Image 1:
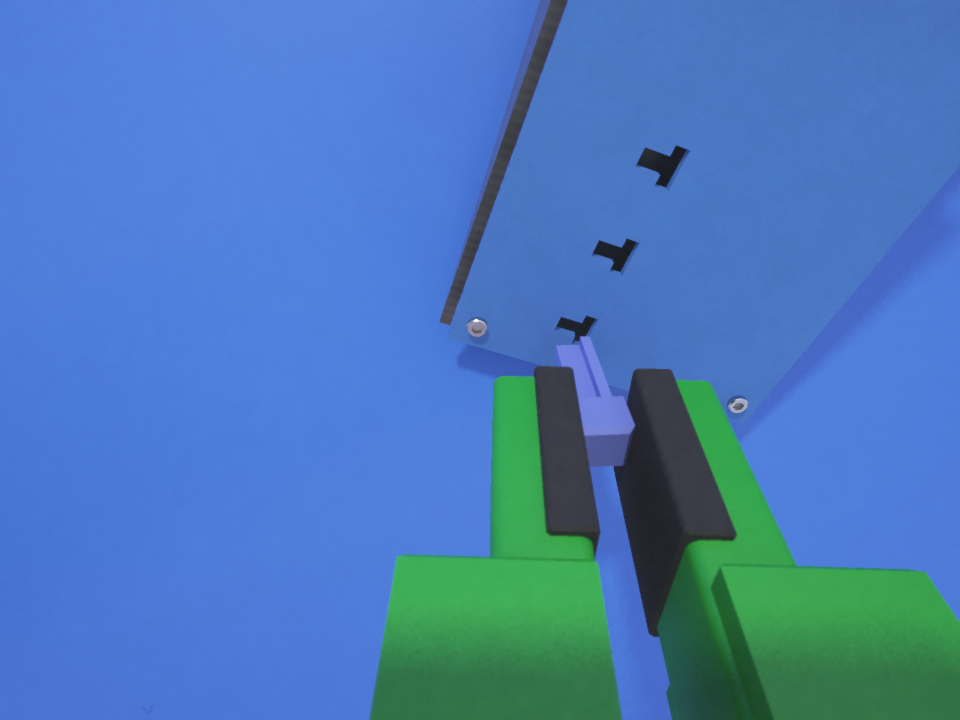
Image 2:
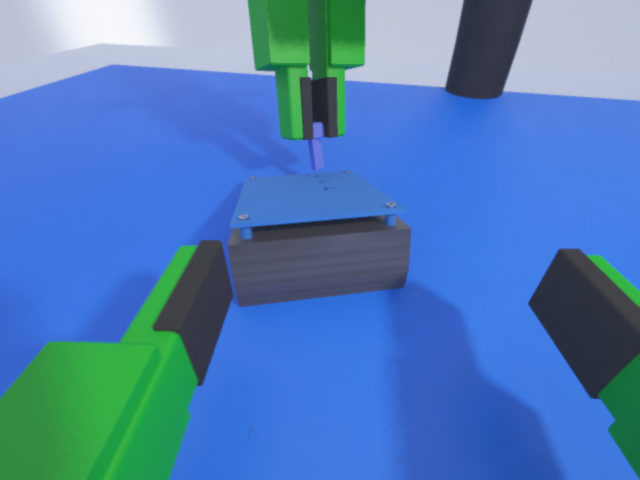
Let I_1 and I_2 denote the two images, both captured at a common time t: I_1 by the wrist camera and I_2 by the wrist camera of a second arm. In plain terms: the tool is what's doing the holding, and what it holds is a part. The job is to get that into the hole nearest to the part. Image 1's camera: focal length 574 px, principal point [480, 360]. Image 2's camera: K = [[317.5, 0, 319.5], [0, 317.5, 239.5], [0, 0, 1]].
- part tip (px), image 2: [318, 169]
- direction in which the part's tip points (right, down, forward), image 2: [0.13, 0.90, 0.41]
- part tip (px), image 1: [571, 349]
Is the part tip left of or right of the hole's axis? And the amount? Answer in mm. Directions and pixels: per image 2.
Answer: 0.5 mm left
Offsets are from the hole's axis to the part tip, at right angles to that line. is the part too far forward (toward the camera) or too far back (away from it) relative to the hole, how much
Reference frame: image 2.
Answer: too far back, 2.8 mm
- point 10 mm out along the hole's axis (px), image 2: [319, 161]
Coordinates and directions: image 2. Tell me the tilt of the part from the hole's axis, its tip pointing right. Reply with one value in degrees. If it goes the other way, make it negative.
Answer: 5
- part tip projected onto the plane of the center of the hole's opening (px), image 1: [569, 338]
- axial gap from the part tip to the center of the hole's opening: 4.4 mm
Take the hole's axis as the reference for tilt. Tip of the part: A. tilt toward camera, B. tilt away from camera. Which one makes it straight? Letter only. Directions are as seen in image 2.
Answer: A
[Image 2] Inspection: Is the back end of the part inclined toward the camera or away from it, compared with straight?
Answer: The back end is inclined 2° toward the camera.
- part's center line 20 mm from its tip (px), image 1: [591, 411]
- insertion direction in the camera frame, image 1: [0.03, -0.59, 0.80]
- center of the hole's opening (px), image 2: [319, 176]
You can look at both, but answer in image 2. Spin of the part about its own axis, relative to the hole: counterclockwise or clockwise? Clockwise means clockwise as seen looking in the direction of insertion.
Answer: counterclockwise
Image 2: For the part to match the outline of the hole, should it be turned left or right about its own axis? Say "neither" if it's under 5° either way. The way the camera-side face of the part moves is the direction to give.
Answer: left
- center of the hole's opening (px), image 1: [574, 328]
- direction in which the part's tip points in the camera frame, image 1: [-0.06, -0.60, 0.80]
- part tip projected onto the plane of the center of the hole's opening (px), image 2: [318, 175]
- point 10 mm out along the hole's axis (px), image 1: [579, 354]
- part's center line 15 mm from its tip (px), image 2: [315, 147]
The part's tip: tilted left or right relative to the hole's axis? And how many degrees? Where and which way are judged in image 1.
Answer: 5° left
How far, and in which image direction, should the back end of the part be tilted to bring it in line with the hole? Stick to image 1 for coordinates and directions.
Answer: 5° to the left
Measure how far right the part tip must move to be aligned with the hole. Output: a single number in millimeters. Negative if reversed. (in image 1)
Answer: 1.4
